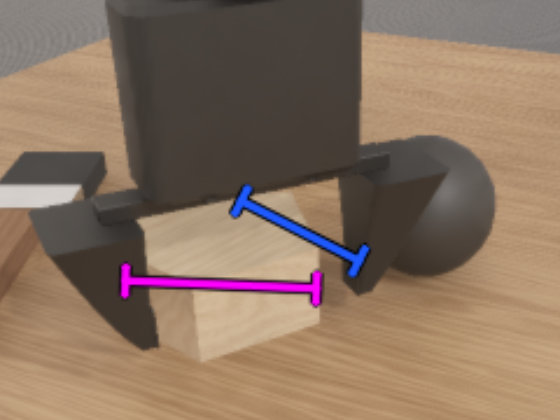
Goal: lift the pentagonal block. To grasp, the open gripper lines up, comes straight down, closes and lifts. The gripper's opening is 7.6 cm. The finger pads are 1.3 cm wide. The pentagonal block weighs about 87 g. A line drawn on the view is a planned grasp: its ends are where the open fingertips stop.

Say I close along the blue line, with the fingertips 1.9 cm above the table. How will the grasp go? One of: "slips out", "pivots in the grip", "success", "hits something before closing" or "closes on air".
slips out
